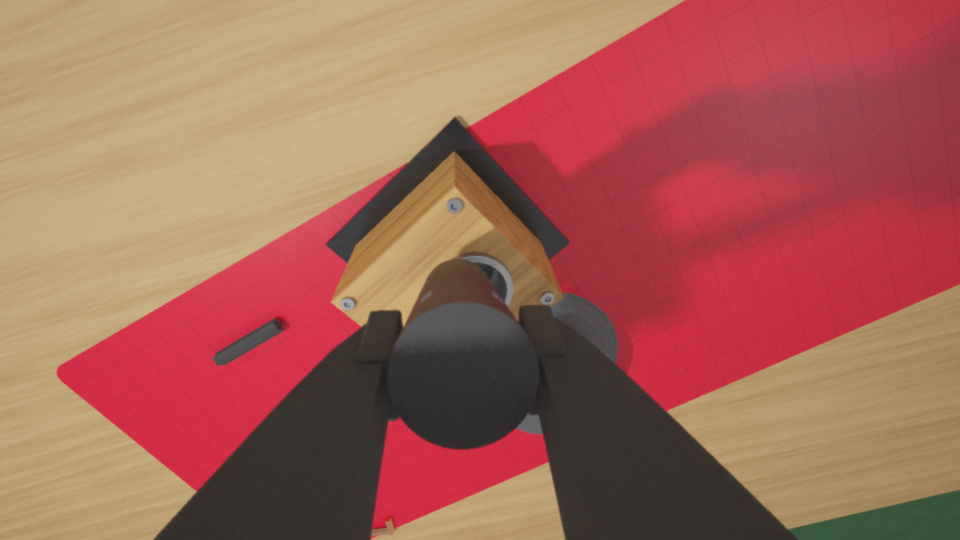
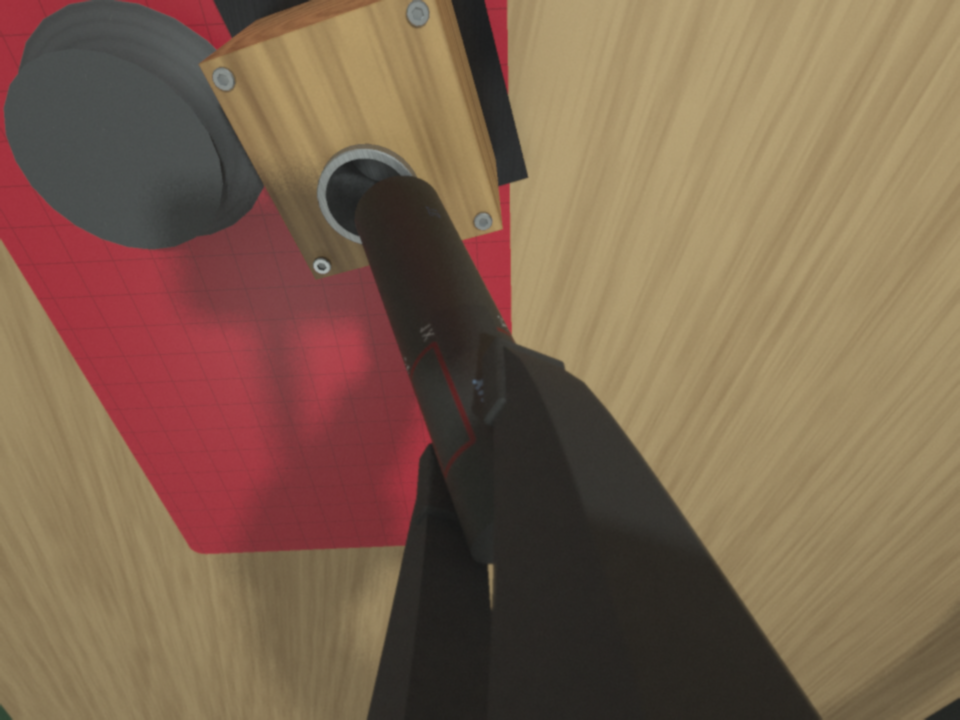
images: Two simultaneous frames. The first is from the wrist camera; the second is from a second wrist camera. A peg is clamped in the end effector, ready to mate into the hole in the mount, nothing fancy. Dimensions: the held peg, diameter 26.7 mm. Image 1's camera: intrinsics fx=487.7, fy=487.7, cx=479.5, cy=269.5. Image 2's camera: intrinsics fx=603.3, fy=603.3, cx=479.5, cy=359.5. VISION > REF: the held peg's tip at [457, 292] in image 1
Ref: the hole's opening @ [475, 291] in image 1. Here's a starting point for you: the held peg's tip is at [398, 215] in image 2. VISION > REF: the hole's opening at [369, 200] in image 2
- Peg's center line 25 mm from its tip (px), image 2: [421, 266]
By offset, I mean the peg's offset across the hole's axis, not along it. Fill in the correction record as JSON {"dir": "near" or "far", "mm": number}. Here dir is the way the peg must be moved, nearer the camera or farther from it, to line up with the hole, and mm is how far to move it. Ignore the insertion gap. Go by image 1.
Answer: {"dir": "far", "mm": 9.1}
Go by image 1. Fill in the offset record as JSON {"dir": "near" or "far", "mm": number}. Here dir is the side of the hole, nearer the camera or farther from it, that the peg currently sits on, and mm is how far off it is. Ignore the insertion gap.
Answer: {"dir": "near", "mm": 9.1}
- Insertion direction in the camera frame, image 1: [-0.05, -0.44, 0.90]
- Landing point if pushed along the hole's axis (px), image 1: [457, 273]
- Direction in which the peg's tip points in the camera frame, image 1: [-0.06, -0.09, 0.99]
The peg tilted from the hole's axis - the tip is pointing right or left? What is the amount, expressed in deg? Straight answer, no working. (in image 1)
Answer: 1° left
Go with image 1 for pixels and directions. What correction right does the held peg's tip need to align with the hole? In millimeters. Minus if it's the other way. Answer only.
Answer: 7.3
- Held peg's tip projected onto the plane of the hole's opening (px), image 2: [403, 191]
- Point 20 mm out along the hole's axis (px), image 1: [477, 315]
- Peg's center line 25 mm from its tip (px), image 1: [458, 302]
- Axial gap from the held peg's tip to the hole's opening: 16.6 mm
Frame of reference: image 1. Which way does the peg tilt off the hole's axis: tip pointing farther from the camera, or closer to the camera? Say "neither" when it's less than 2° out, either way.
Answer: Farther
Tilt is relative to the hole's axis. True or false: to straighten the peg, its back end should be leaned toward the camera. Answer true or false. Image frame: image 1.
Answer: false
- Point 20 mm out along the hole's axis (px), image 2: [360, 229]
